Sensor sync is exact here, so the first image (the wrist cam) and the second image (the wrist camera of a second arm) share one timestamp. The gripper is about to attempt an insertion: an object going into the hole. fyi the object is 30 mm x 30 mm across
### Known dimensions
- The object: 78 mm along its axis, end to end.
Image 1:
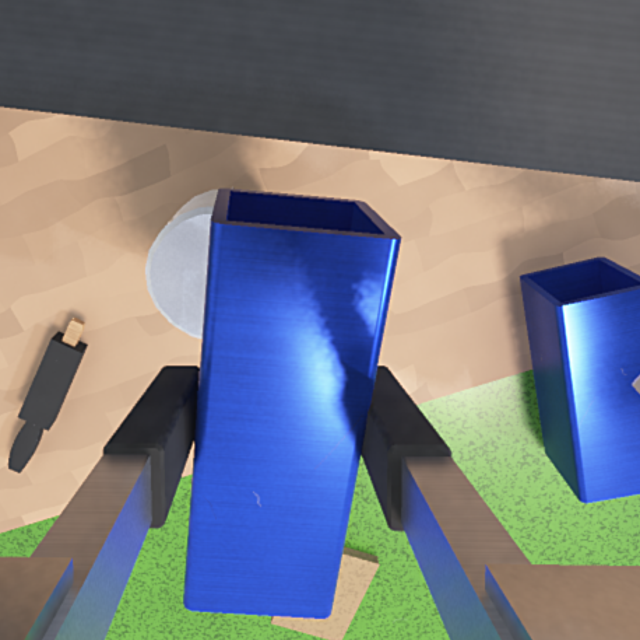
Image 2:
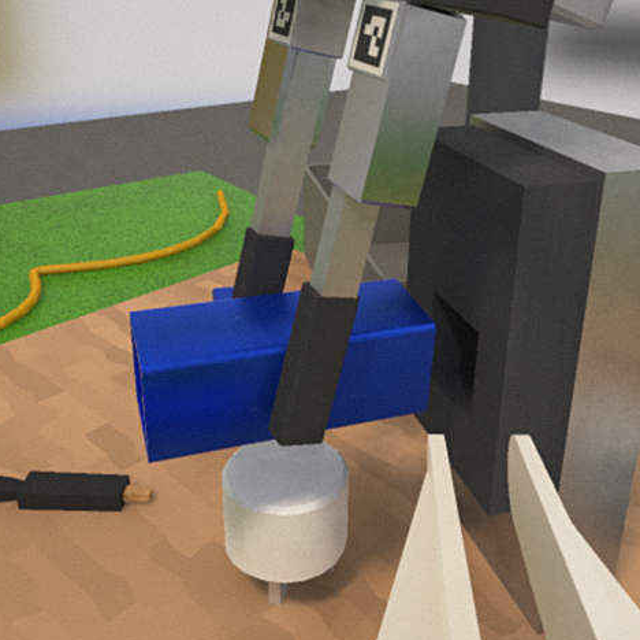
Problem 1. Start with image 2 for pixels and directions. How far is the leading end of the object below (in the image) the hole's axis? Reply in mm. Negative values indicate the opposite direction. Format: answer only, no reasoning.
-5.3

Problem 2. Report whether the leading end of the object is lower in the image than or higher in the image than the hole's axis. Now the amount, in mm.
Higher, 5.3 mm

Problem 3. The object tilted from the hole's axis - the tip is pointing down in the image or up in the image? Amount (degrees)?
0°

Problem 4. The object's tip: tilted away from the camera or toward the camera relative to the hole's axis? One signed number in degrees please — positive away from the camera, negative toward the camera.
1

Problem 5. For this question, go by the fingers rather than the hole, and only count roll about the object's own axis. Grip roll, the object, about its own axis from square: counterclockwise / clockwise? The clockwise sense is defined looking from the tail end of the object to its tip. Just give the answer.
Clockwise

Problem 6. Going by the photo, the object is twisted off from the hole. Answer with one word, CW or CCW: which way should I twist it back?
CCW

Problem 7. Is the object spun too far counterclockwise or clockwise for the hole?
Clockwise

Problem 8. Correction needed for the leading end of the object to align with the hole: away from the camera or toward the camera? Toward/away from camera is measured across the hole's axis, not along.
Away

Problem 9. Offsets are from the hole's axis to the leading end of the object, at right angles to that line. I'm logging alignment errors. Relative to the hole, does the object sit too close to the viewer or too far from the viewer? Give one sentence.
It sits too close to the viewer.
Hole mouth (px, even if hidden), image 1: [284, 108]
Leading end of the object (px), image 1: [298, 210]
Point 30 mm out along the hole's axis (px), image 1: [265, 261]
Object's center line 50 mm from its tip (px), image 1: [269, 446]
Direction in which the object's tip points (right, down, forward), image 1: [0.09, -0.95, -0.31]
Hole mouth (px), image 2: [451, 354]
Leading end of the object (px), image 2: [409, 343]
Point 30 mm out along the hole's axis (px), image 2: [360, 369]
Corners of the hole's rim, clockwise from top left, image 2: [433, 289], [479, 332], [470, 424], [427, 373]
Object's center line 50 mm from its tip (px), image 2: [243, 369]
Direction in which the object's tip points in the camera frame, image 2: [0.94, -0.10, 0.32]
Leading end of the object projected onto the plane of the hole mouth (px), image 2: [460, 335]
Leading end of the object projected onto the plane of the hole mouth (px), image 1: [312, 113]

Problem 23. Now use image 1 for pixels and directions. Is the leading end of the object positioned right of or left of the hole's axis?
Right

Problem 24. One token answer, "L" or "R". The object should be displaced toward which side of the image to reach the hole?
L
